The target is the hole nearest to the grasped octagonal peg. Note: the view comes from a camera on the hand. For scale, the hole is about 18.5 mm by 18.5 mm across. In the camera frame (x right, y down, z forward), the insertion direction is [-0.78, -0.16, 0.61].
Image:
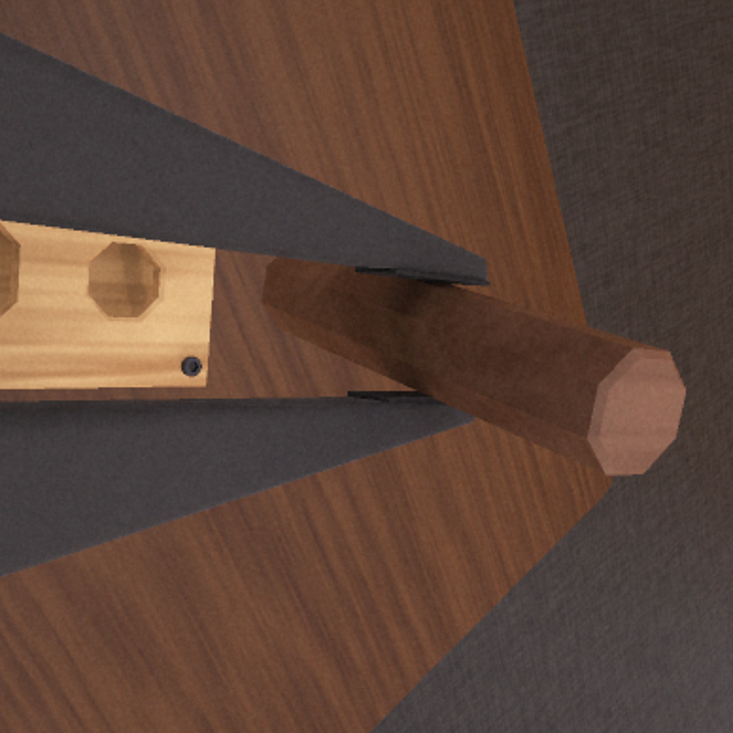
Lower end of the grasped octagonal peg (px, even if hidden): [302, 287]
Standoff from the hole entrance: 75 mm
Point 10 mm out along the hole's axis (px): [148, 284]
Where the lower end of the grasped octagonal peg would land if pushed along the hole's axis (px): [112, 259]
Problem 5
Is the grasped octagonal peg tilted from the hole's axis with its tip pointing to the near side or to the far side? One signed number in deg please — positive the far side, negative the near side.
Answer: +8.0
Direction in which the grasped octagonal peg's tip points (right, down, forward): [-0.66, -0.26, 0.70]
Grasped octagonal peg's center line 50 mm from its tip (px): [447, 341]
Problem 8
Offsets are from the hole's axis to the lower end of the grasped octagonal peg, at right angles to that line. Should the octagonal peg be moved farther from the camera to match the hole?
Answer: Yes
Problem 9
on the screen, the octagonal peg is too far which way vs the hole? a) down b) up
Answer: b
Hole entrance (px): [127, 280]
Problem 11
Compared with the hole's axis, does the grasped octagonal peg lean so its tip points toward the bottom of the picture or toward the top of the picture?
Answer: Up
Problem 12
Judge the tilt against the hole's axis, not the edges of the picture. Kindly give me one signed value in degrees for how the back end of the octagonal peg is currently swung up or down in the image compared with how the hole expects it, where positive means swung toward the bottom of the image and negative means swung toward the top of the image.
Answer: +6.4°
